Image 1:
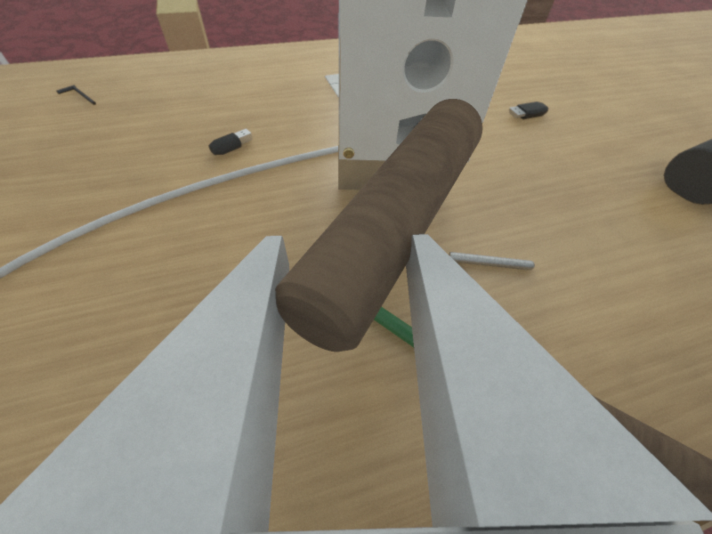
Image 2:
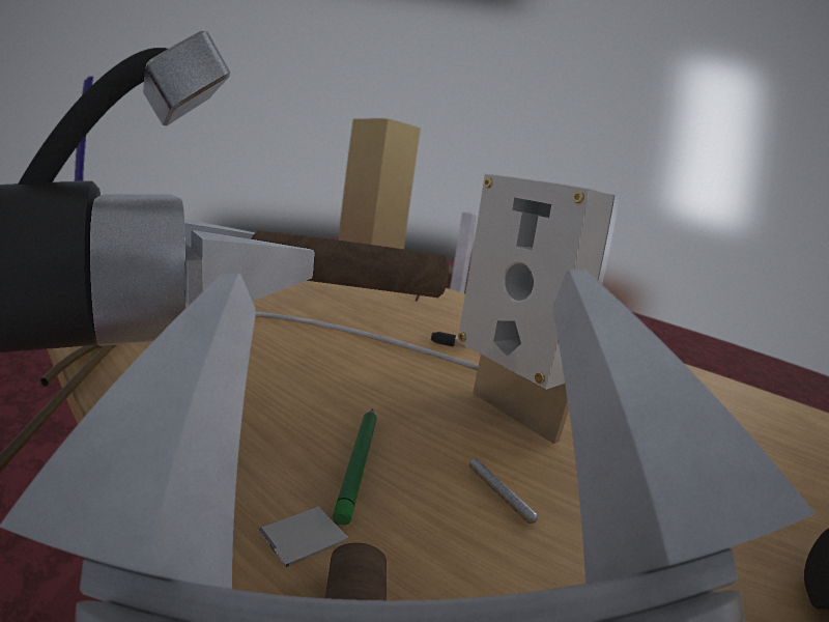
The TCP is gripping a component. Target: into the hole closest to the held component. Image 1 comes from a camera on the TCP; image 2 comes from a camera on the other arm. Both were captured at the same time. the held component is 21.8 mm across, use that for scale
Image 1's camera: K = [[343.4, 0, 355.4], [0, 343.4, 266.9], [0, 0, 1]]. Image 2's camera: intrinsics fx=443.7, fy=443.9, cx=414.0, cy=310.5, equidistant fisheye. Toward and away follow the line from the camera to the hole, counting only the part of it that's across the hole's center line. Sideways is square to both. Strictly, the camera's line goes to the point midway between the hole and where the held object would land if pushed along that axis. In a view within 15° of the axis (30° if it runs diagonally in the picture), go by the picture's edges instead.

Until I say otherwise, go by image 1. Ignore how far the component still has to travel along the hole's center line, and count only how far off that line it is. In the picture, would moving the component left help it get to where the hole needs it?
Yes
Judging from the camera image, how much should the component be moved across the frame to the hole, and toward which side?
2.1 mm toward the left
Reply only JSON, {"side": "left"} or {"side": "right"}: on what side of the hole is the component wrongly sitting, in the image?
{"side": "right"}
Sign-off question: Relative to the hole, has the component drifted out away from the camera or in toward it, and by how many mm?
In toward the camera, 3.1 mm
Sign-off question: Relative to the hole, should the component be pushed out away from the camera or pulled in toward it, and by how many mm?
Out away from the camera, 3.1 mm
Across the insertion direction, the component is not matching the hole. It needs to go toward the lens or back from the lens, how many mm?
Back from the lens, 3.1 mm.
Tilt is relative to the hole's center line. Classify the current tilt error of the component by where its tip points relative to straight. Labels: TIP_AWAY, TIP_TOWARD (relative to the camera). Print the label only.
TIP_AWAY
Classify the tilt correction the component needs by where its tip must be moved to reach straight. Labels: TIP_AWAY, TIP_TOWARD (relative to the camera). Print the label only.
TIP_TOWARD
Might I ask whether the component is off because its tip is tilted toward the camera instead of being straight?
No
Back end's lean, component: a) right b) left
b
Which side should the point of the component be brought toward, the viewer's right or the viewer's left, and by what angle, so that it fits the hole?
The viewer's left, 25°
